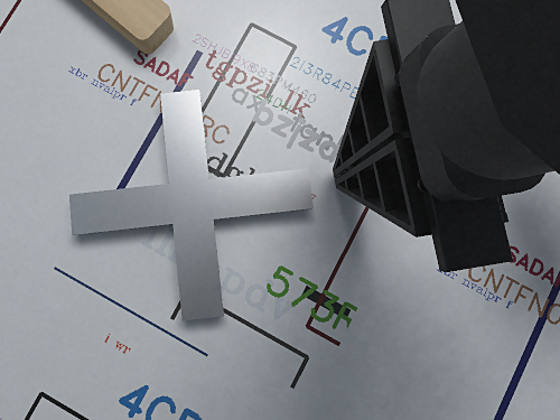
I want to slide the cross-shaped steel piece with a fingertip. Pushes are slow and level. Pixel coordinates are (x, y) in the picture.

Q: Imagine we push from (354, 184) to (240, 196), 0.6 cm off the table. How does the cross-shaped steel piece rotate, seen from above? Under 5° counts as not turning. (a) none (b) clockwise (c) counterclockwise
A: a
